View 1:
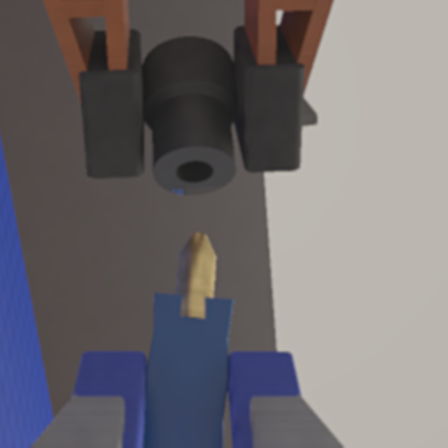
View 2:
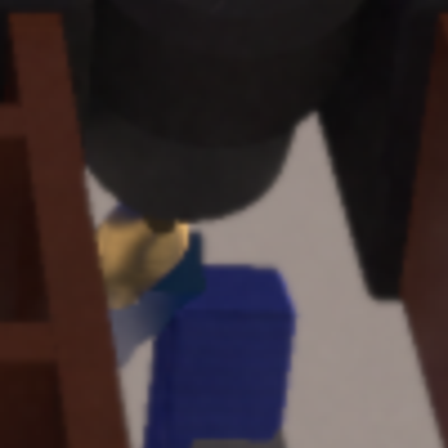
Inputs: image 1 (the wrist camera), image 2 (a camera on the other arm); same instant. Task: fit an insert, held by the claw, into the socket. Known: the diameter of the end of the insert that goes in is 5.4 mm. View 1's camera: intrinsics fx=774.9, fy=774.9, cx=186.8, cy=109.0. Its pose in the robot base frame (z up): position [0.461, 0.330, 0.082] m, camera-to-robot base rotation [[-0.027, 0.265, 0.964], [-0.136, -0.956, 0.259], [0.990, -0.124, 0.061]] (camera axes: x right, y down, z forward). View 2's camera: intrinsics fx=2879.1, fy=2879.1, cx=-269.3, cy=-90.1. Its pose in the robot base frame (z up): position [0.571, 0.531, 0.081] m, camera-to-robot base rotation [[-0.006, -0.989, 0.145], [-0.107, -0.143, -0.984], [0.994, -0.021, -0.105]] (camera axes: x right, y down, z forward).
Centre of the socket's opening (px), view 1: (194, 171)
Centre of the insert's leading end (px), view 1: (199, 235)
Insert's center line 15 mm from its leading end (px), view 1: (190, 337)
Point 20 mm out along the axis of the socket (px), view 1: (202, 286)
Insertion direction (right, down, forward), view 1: [-0.05, -0.77, 0.64]
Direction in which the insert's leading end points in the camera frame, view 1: [0.09, -0.87, 0.49]
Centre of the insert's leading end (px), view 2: (160, 218)
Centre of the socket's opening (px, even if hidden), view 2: (181, 126)
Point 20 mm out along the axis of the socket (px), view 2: (146, 269)
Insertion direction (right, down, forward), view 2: [-0.01, -0.54, -0.84]
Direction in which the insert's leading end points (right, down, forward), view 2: [0.12, -0.38, -0.92]
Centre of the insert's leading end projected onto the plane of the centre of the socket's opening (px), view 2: (182, 130)
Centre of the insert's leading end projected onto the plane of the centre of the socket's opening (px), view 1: (194, 170)
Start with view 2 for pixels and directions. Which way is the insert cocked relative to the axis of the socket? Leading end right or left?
Right
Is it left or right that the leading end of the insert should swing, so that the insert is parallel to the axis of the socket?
Left
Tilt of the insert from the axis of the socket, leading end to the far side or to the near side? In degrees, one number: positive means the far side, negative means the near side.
-8
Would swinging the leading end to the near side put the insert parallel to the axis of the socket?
No
